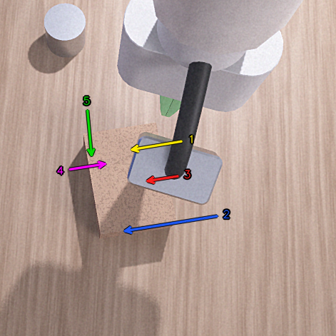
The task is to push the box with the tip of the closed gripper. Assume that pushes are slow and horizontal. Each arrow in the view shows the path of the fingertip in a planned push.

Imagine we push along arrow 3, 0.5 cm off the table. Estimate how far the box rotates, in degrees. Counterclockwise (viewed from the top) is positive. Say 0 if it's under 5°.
0
